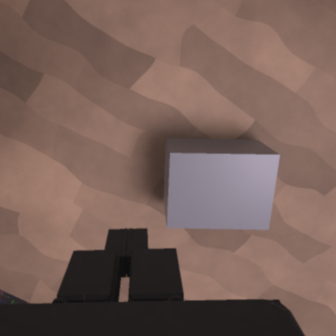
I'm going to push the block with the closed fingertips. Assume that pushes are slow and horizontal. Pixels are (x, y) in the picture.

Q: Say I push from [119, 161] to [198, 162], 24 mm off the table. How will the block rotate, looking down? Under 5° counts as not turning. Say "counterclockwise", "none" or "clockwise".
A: clockwise

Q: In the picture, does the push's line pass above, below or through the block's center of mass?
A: Above it

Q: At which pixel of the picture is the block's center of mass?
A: [214, 181]
